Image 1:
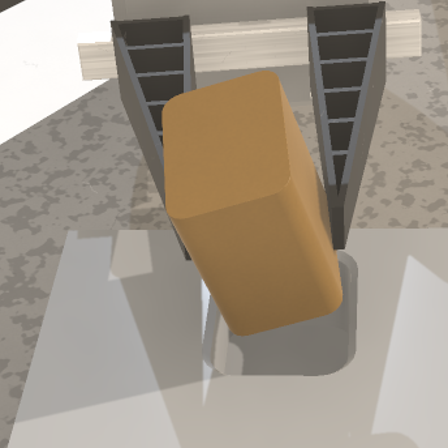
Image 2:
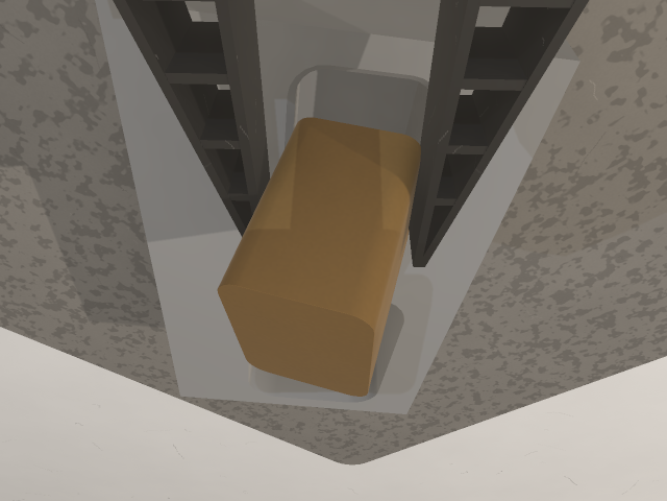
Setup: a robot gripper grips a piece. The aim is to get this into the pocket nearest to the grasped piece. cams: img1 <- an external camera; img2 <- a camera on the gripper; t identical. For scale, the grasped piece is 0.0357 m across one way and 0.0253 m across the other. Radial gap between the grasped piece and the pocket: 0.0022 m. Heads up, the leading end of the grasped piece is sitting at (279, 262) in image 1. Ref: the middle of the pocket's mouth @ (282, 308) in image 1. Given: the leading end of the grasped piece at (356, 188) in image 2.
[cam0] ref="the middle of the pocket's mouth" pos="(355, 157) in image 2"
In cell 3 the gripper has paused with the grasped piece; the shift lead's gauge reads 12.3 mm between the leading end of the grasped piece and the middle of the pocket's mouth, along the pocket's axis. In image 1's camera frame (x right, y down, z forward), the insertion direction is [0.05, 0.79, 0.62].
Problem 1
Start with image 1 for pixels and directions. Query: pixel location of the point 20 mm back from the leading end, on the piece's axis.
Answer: (251, 201)
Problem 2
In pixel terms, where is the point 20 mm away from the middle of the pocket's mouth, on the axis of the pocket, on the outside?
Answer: (277, 236)
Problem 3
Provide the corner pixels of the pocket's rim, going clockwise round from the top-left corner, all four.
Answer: (223, 252), (351, 252), (347, 370), (206, 370)
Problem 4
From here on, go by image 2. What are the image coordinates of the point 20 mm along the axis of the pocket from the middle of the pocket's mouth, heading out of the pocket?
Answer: (355, 216)
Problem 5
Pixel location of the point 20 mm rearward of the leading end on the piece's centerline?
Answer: (329, 264)
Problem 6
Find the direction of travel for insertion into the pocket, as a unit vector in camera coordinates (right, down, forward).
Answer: [0.03, -0.72, 0.69]
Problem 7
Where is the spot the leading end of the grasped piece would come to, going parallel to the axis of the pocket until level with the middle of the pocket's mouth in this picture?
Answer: (356, 154)
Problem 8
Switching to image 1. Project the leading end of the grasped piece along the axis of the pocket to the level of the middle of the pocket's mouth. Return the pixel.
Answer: (282, 305)
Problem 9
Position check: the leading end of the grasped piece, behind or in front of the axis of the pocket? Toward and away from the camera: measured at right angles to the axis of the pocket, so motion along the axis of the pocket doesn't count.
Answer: behind
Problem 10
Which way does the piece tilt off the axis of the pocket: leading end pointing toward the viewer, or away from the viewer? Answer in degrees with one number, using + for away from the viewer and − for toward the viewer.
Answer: 10.1
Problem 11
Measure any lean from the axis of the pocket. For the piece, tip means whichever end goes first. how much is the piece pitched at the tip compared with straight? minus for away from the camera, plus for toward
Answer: -10.1°
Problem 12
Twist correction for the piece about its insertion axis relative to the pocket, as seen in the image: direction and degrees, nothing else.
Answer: clockwise 6.3°
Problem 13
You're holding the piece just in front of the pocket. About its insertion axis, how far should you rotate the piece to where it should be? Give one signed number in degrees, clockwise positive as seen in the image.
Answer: +6.3°
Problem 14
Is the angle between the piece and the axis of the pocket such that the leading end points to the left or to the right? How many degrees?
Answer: 14.5° right
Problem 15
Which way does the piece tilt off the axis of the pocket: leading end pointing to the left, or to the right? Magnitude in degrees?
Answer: 14.5° right
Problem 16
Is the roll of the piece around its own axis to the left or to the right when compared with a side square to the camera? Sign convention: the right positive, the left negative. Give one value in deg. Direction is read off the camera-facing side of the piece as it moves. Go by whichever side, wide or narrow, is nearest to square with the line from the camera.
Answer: -13.9
